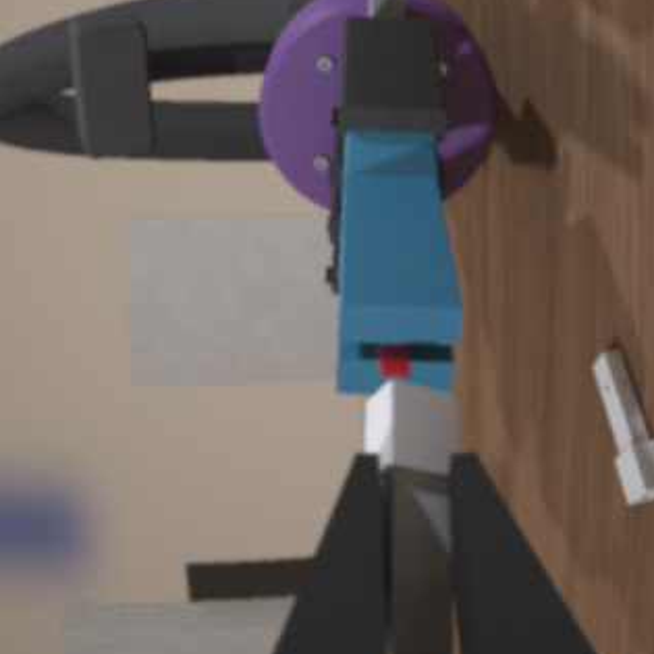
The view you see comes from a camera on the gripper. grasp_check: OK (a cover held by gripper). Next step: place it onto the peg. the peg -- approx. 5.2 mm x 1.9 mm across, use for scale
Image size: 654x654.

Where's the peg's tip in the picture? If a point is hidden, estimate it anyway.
(395, 374)
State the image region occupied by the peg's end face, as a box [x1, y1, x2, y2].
[381, 371, 409, 378]
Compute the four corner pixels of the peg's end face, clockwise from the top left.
(382, 371), (409, 371), (408, 378), (381, 377)
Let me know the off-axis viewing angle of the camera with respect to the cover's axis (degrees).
61°
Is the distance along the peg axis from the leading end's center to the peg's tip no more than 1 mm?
No
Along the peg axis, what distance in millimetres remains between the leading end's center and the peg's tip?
19.3 mm
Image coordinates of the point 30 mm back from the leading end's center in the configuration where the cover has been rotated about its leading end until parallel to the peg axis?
(426, 558)
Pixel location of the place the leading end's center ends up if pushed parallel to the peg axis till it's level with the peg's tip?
(404, 324)
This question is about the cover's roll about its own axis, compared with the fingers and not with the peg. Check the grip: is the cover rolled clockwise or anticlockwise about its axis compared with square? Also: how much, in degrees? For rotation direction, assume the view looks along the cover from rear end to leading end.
Clockwise, 25°
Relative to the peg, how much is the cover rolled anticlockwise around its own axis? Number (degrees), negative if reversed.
-23
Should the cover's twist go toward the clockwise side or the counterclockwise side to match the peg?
counterclockwise
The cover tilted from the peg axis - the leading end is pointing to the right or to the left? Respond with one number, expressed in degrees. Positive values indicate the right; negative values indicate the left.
4
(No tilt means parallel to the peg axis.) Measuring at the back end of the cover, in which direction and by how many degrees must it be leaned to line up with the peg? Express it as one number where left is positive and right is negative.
-4°
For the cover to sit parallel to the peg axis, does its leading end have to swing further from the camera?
Yes
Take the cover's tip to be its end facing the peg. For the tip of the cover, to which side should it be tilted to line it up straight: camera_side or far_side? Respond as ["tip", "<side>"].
["tip", "far_side"]
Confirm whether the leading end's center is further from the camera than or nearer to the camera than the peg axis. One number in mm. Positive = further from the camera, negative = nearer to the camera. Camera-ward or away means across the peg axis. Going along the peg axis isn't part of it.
-10.8
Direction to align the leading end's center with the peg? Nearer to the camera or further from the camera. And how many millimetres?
Further, 10.8 mm
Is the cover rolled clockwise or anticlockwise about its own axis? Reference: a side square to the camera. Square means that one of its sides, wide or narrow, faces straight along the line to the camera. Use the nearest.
Clockwise
